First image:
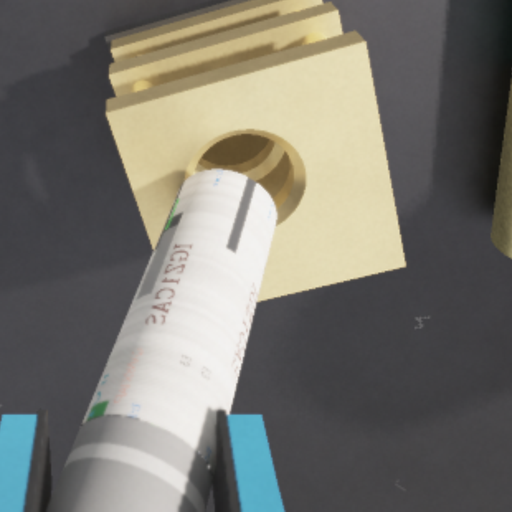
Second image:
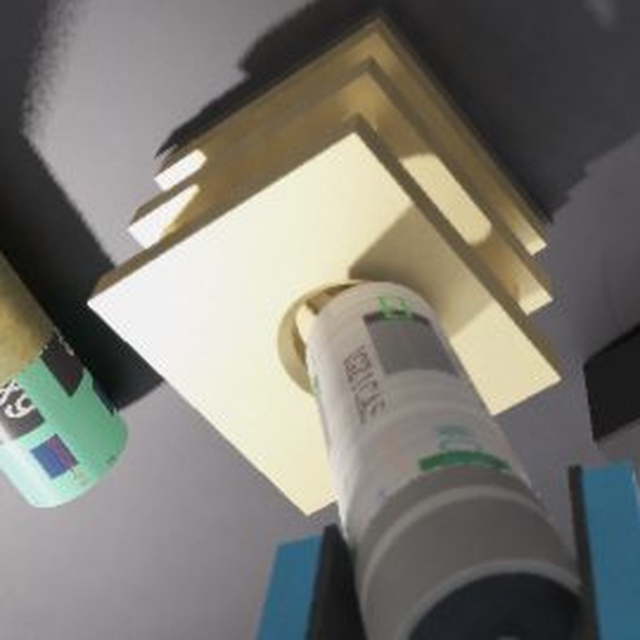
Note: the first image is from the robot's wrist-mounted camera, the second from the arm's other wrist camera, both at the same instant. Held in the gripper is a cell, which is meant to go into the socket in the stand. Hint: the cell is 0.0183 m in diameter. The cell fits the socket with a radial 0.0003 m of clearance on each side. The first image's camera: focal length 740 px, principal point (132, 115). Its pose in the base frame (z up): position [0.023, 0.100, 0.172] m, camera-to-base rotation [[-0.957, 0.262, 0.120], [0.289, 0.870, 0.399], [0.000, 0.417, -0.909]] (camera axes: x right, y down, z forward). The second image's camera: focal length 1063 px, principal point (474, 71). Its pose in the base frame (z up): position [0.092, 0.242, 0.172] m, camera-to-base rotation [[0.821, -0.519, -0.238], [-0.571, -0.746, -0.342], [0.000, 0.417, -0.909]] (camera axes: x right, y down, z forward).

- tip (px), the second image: (374, 346)
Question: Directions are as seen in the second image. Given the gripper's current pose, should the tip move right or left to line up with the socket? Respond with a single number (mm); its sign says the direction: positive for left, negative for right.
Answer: 2.3
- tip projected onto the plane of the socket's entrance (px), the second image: (376, 325)
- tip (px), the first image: (226, 207)
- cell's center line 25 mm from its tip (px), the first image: (191, 313)
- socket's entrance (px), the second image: (357, 346)
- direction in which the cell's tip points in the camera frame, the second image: [-0.24, -0.14, 0.96]
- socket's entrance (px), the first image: (245, 184)
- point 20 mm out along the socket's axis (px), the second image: (340, 452)
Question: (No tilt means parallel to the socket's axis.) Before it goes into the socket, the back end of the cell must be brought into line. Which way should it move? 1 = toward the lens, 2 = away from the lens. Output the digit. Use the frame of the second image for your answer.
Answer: 2
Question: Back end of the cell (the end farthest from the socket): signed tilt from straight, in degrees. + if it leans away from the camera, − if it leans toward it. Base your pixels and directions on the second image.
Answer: -18°
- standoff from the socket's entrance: 4.3 mm
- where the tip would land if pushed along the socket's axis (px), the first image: (223, 195)
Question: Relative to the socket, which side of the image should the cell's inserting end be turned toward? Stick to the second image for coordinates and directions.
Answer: Right
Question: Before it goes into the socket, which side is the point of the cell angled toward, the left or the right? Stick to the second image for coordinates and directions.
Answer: It's angled toward the left.
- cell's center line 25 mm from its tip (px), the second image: (407, 431)
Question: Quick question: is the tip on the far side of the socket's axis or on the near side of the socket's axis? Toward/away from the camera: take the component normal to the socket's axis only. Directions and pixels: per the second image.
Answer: near side
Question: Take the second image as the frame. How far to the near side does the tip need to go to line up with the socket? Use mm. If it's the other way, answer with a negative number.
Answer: -4.0
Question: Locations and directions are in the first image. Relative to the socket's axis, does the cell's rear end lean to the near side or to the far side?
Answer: far side
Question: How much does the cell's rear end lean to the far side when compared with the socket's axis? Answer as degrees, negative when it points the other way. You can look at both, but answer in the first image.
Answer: 6
